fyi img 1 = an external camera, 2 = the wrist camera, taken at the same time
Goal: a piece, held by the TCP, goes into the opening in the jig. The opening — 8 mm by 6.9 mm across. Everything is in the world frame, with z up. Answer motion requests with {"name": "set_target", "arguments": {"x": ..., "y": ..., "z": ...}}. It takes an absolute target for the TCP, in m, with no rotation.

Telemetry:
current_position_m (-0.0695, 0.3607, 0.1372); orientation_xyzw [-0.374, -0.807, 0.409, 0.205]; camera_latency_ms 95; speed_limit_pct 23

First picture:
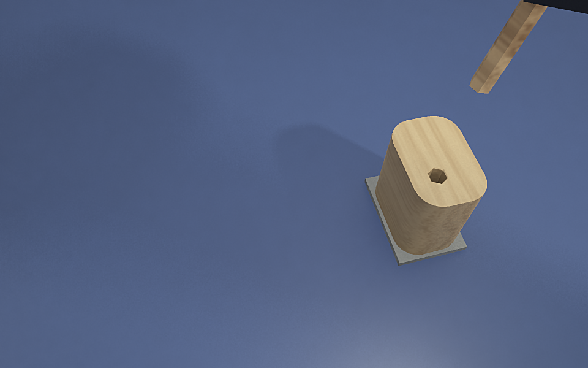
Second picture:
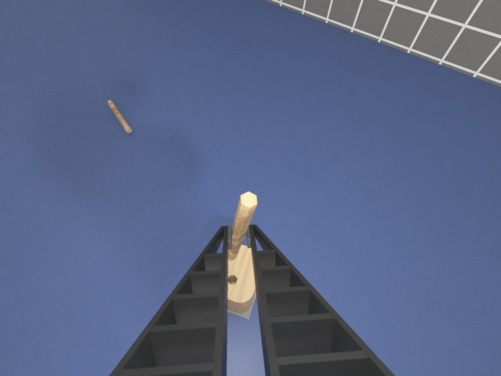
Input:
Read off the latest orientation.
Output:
[-0.374, -0.807, 0.409, 0.205]
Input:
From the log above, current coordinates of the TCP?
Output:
(-0.0695, 0.3607, 0.1372)
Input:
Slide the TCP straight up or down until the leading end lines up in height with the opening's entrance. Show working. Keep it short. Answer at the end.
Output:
Now at (-0.0695, 0.3607, 0.1372)
Move by (0.0000, 0.0000, -0.0516)
x: -0.0695 + 0.0000 = -0.0695
y: 0.3607 + 0.0000 = 0.3607
z: 0.1372 - 0.0516 = 0.0856
=> {"name": "set_target", "arguments": {"x": -0.0695, "y": 0.3607, "z": 0.0856}}
